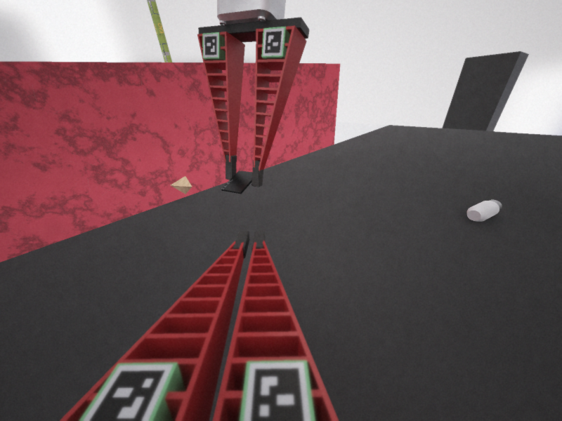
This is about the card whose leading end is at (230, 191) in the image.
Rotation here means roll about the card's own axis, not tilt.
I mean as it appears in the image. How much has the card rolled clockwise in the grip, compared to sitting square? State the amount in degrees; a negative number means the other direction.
-7
